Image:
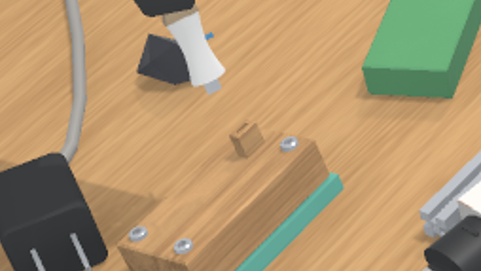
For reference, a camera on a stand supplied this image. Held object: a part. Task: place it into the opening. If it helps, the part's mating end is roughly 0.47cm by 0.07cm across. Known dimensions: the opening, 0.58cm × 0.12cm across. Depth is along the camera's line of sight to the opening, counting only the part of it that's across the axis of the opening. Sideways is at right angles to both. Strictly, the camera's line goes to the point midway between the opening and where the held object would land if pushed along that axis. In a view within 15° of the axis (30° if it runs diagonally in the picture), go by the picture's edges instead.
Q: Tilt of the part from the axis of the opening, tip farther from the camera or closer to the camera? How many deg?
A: Farther, 2°
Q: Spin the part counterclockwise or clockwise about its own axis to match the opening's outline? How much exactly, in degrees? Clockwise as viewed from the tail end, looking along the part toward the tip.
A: Hard to tell from this view: somewhere between 13° counterclockwise and 70° counterclockwise. I'd look again from closer, or from another side.
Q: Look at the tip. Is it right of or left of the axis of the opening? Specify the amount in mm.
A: Left, 2.7 mm
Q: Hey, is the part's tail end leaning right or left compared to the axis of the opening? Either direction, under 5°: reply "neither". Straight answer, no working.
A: neither
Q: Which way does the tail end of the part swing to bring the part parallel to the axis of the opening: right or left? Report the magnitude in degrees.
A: Left, 1°
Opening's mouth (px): (241, 127)
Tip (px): (214, 91)
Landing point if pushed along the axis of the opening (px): (233, 131)
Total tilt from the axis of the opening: 2°
